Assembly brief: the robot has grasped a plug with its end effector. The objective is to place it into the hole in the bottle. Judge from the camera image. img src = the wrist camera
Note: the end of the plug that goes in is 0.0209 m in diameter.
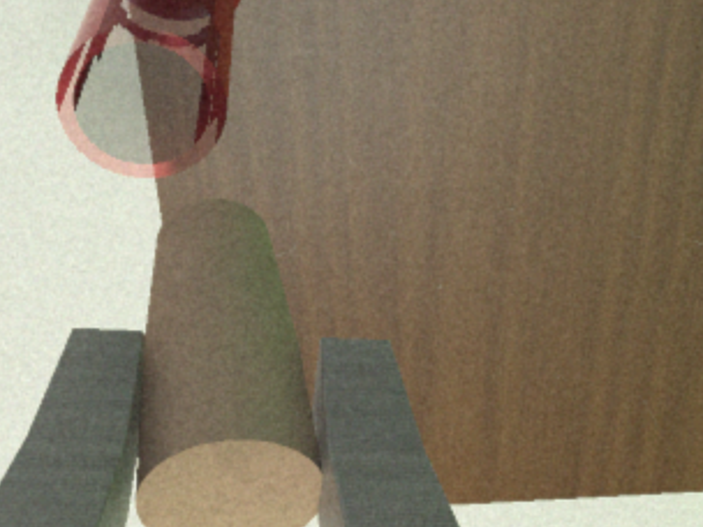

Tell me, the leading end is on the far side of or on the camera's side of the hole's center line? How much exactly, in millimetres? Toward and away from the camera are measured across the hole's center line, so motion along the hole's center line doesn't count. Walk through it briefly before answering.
Leading end at (213, 242), hole at (141, 105)
Gap along the axis ≈ 12.8 mm
Pushed straight in, it lands at (216, 196)
Its miss has a component of 79.1 px away from the camera
Scale that way ≈ 5.41 px/mm
Offset = 79.1 / 5.41 = 14.6 mm
So: 14.6 mm to the far side
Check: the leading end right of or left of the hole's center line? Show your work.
Leading end at (213, 242), hole at (141, 105)
Gap along the axis ≈ 12.8 mm
Pushed straight in, it lands at (216, 196)
Its miss has a component of 87.6 px right
Scale that way ≈ 6.32 px/mm
Offset = 87.6 / 6.32 = 13.9 mm
So: Right
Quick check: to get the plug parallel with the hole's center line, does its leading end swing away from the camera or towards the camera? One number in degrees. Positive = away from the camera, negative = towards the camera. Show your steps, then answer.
Leading end at (213, 242)
30 mm back along its center line: (224, 399)
If it were straight, that would be at (201, 380)
The difference has a component of 17.6 px away from the camera
At about 5.88 px/mm, that's 17.6 / 5.88 = 3.0 mm
Its rear end leans asin(3.0 / 30) = 6° that way, so its leading end points towards the camera
So: 6
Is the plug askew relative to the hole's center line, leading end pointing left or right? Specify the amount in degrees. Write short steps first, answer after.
Leading end at (213, 242)
30 mm back along its center line: (224, 399)
If it were straight, that would be at (201, 380)
The difference has a component of 26.0 px right
At about 7.86 px/mm, that's 26.0 / 7.86 = 3.3 mm
Its rear end leans asin(3.3 / 30) = 6° that way, so its leading end points left
So: 6° left
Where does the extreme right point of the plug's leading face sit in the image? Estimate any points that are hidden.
(268, 246)
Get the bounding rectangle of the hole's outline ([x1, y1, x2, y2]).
[73, 43, 209, 164]
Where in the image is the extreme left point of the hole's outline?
(73, 95)
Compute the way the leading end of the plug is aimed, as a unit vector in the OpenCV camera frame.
[-0.10, -0.60, 0.80]
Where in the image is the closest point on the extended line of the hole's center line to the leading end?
(132, 146)
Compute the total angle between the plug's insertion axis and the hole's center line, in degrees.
9
